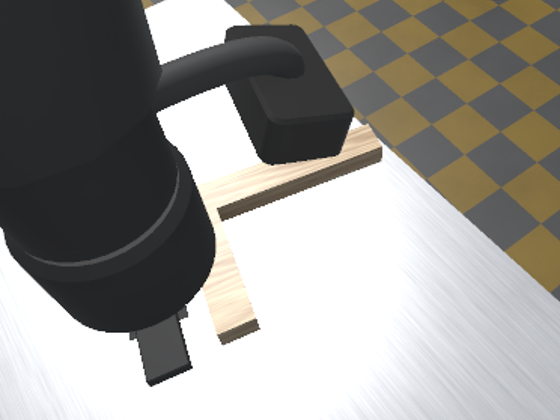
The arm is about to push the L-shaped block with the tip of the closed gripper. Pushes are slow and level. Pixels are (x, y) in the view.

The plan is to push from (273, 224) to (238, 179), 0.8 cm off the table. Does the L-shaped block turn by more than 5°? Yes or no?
No
